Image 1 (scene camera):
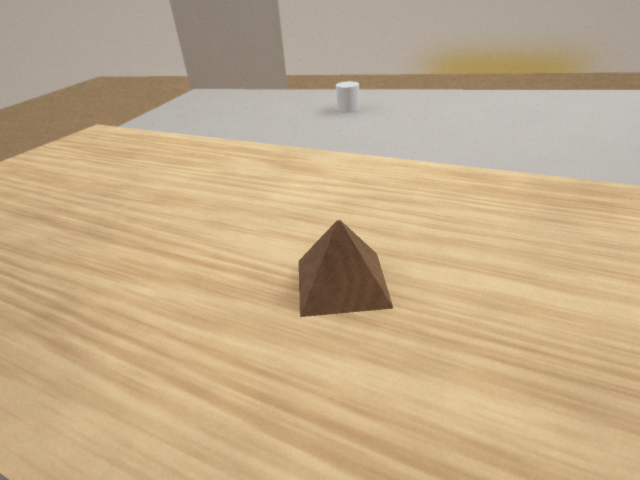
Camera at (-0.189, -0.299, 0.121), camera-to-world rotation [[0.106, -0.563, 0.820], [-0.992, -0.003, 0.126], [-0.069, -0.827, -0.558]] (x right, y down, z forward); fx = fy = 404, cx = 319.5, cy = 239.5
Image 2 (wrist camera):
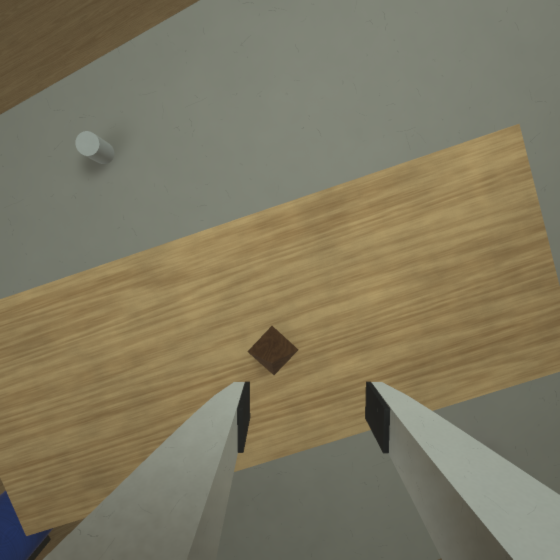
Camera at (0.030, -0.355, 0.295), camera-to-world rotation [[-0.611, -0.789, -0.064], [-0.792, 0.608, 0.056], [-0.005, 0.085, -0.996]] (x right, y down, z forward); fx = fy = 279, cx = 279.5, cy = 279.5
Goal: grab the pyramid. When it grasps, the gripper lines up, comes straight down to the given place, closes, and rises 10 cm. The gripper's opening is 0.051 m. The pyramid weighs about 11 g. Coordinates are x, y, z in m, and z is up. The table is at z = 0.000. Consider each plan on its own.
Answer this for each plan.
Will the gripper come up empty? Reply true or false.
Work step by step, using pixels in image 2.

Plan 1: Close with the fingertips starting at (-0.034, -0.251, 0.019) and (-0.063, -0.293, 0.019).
Open fingertips: (238, 367) and (288, 365)
Their height above the table: 0.019 m
Way in: clear.
The fingers overlap it by 0.015 m from their tips.
They meet a corner or a slope.
That's too steep for friction to hold.
Answer: true

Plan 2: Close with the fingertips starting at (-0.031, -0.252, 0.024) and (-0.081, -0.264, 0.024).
Open fingertips: (236, 367) and (276, 397)
Their height above the table: 0.024 m
Way in: clear.
Between the pads: nothing. They close 0.014 m to the side of it.
Answer: true
